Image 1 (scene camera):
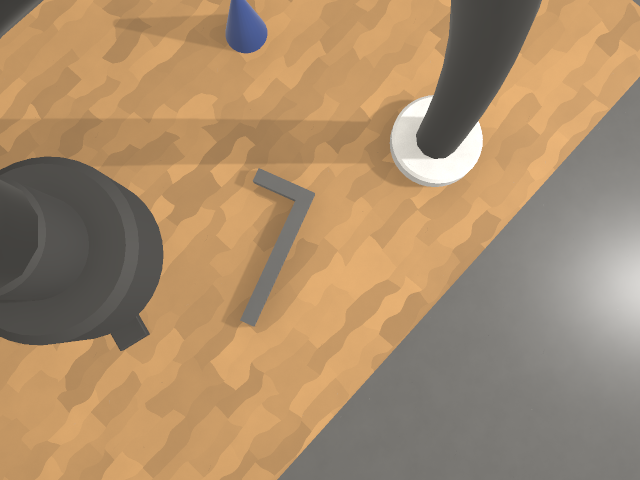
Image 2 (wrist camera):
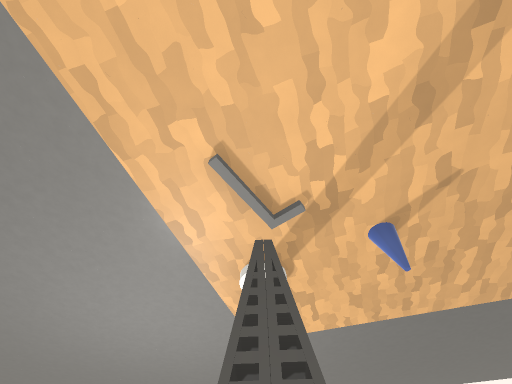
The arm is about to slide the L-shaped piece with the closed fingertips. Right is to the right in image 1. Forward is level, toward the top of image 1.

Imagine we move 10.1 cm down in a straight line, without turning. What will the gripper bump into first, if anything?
Nothing
